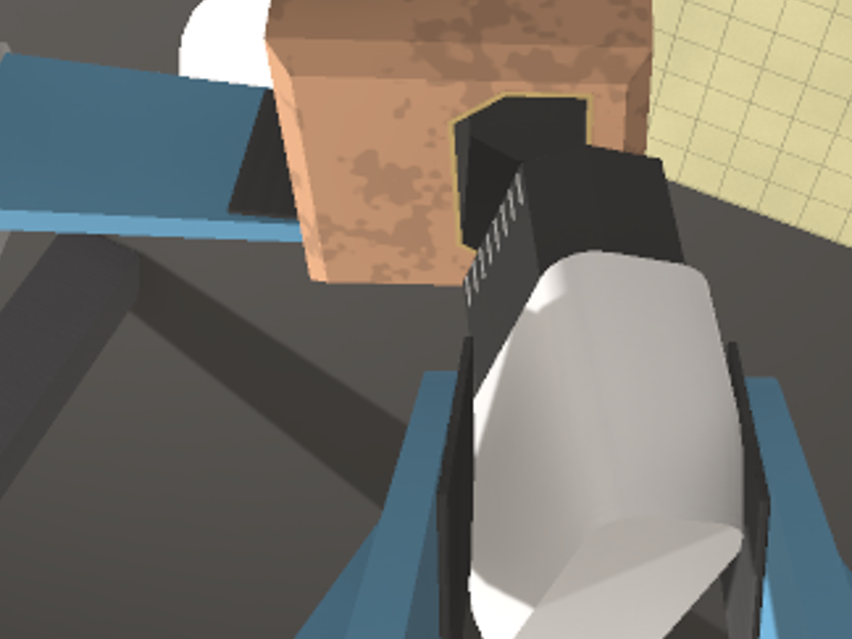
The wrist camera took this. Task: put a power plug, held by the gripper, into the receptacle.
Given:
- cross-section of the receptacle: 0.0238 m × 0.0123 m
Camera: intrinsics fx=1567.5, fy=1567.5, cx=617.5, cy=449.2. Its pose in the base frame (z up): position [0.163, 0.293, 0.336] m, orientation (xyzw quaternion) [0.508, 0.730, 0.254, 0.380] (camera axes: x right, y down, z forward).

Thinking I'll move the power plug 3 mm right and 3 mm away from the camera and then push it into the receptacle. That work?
No. That move goes the wrong way. Swing the power plug's rear end 9° left, pivoting on its tip. Turn it 21° counterclockwise, as seen from its rear end. Move the power plug 3 mm left and 3 mm away from the camera. Then push it straight in.
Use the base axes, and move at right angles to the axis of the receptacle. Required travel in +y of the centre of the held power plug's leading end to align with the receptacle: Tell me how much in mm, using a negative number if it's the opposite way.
-3
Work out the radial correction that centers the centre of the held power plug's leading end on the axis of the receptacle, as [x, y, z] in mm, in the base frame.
[2.9, -2.5, 0.8]
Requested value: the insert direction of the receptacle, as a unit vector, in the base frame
[0.00, -0.30, -0.95]
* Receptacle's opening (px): (521, 187)
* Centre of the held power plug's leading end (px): (551, 233)
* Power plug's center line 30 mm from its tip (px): (597, 506)
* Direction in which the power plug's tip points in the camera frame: [-0.15, -0.83, 0.54]
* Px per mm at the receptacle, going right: 10.3
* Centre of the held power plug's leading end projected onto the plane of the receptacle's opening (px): (553, 170)
